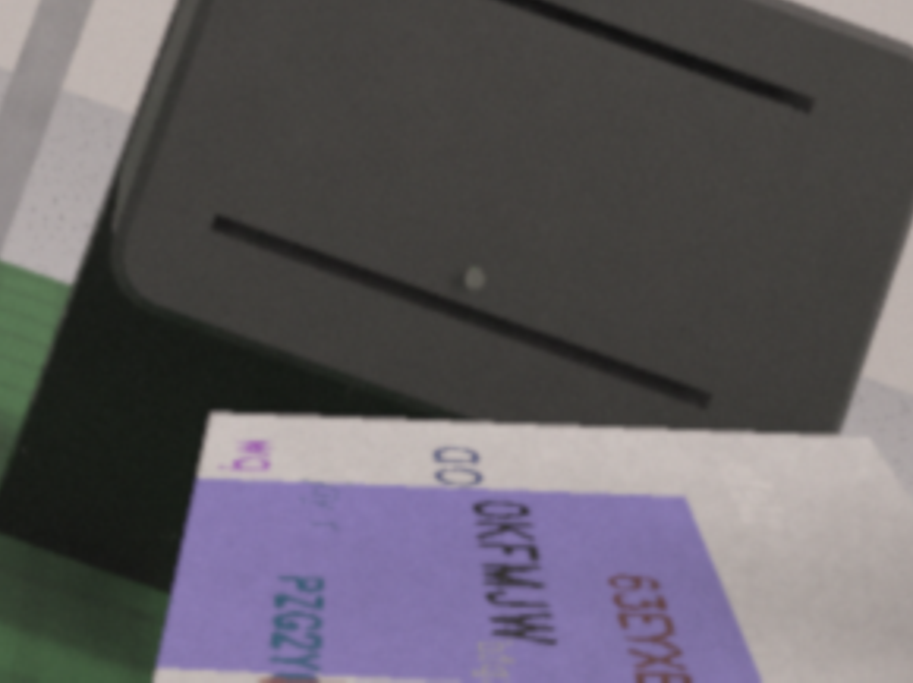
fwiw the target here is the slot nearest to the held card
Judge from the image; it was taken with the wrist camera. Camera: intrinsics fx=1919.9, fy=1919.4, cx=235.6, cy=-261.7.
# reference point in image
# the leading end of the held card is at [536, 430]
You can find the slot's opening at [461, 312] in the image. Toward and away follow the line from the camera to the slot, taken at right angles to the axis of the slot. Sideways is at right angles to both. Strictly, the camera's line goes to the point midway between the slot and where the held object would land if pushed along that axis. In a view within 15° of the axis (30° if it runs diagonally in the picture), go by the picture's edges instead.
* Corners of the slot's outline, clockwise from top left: [220, 214], [708, 392], [702, 409], [213, 232]
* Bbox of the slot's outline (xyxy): [213, 214, 708, 409]
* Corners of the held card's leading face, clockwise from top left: [228, 413], [851, 436], [850, 447], [228, 424]
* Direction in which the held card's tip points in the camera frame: [0.07, -0.01, 1.00]
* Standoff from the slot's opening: 39.6 mm
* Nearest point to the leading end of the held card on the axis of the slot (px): [534, 434]
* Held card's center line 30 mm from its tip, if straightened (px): [621, 571]
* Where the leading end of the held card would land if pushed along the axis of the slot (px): [463, 308]
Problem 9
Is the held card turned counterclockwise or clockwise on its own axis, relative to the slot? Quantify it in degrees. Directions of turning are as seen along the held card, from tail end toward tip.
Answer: Counterclockwise, 19°
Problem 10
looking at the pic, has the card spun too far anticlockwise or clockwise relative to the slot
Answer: anticlockwise
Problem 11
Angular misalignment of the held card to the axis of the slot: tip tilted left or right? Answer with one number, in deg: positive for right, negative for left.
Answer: 7
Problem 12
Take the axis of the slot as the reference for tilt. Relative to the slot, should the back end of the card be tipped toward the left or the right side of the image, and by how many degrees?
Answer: Toward the right side, 7 degrees
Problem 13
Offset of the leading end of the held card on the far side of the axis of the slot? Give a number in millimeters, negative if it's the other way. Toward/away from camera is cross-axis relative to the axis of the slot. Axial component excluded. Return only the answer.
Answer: -0.3
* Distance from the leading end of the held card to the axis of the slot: 0.4 mm
